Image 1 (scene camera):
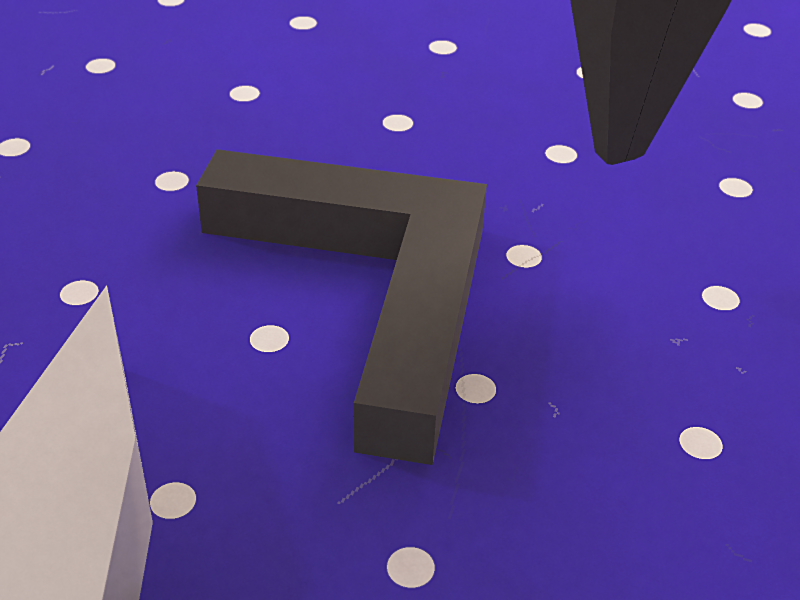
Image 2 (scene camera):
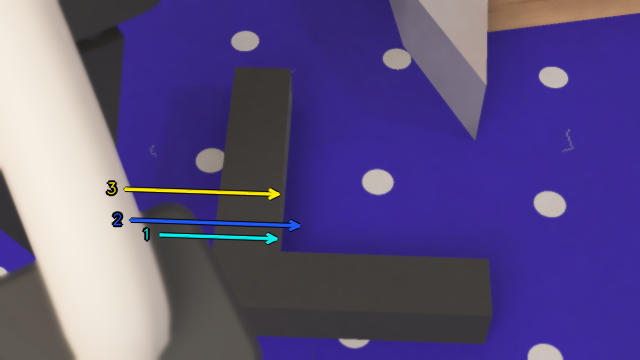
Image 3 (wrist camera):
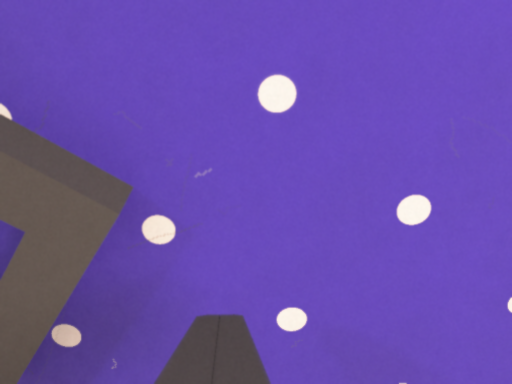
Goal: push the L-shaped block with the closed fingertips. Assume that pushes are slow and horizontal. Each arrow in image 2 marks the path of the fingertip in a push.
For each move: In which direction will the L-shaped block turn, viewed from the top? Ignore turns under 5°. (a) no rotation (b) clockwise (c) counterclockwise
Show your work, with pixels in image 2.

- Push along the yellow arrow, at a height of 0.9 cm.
Center of mass: (302, 233)
Path: (125, 189) to (277, 194)
Looking along the push, its line passes 1.6 cm left of the center of mass.
Pushing on the left turns it clockwise.
Answer: b
